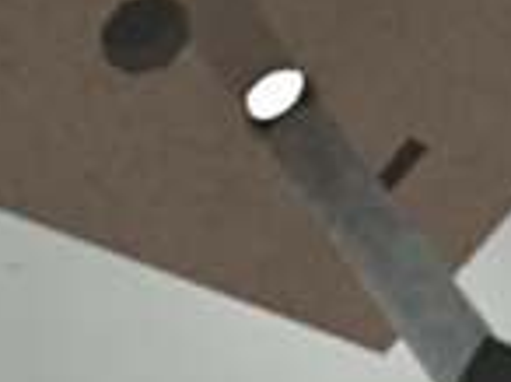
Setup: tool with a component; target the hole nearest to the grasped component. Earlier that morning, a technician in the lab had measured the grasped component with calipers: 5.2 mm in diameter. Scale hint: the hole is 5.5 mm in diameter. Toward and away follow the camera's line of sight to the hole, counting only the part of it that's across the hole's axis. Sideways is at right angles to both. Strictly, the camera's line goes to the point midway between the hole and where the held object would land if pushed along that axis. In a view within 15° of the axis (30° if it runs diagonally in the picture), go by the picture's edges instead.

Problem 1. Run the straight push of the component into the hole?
Yes. It's lined up and straight, so push it straight in.
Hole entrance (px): (283, 108)
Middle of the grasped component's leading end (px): (300, 134)
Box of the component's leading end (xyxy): [269, 105, 332, 162]
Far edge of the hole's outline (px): (298, 129)
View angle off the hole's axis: 43 deg
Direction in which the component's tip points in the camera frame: [-0.48, -0.66, 0.58]
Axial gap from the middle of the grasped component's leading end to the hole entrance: 0.33 cm
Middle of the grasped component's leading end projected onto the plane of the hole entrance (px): (282, 109)
